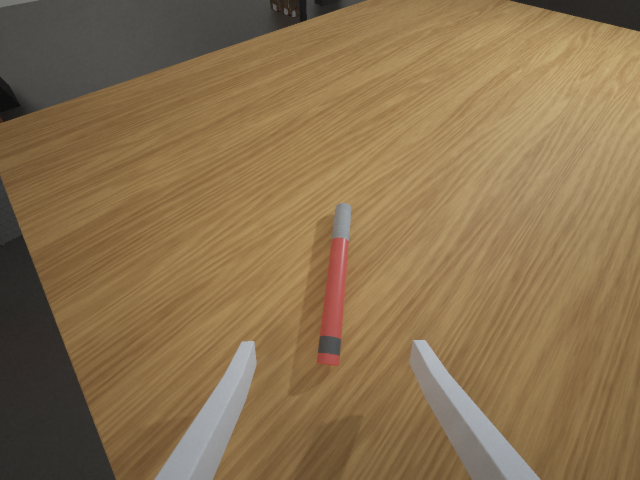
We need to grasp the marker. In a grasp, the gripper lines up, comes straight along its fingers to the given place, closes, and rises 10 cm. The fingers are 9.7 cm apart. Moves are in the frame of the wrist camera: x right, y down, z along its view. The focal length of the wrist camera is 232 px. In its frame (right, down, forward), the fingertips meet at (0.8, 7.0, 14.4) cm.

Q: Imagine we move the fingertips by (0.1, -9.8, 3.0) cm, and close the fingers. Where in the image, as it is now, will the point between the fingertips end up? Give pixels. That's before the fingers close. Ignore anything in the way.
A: (332, 202)

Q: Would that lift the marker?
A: No.
